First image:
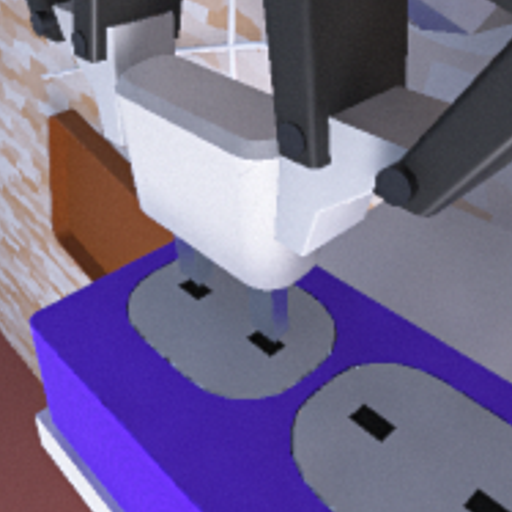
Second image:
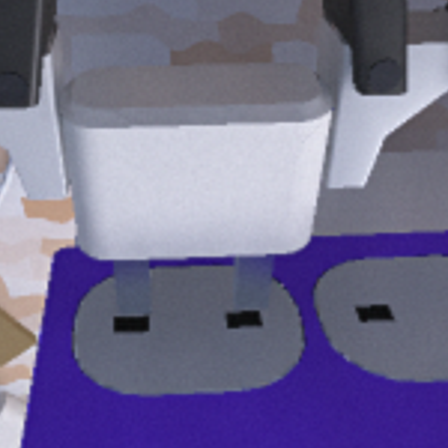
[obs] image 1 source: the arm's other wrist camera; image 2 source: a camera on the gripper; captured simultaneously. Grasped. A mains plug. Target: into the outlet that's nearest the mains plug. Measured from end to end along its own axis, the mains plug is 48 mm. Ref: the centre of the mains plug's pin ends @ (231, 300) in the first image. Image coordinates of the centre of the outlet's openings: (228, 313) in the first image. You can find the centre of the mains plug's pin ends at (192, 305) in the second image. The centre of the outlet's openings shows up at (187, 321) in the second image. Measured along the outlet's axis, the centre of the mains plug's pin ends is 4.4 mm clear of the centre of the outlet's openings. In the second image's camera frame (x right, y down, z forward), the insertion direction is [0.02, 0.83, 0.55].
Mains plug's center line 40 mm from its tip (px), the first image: (212, 136)
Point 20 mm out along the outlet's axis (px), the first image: (229, 237)
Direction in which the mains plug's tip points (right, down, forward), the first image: [0.11, 0.78, 0.62]
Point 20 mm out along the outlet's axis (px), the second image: (186, 238)
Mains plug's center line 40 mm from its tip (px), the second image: (195, 131)
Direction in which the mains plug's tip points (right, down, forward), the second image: [0.00, 0.76, 0.65]
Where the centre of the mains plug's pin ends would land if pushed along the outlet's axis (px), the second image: (192, 322)
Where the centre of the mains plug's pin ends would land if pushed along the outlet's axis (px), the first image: (231, 316)
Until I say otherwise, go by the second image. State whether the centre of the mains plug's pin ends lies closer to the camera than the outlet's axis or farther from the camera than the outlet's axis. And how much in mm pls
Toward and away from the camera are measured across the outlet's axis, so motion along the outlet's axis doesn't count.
Closer, 0.1 mm
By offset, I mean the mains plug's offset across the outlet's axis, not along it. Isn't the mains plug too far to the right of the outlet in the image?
Yes
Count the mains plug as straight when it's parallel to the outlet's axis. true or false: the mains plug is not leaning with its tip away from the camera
false
